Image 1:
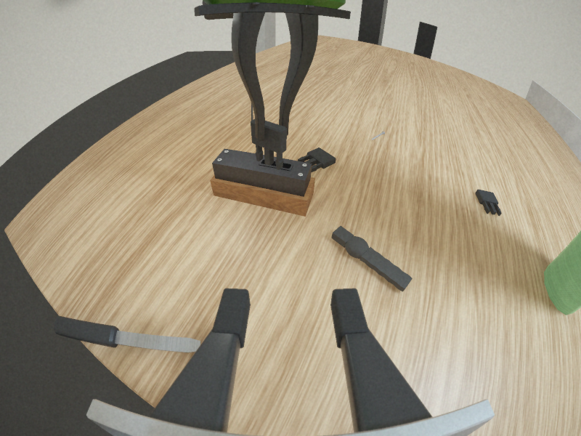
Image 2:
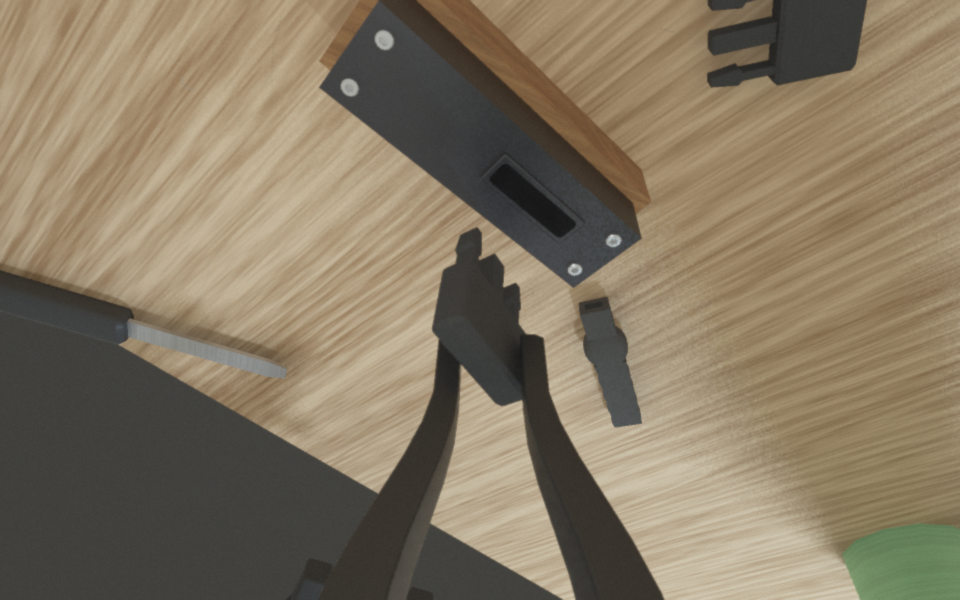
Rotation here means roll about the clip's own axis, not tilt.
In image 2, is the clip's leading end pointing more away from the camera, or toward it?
Away

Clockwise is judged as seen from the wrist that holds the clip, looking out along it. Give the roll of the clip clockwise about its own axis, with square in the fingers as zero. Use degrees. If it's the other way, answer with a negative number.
-31
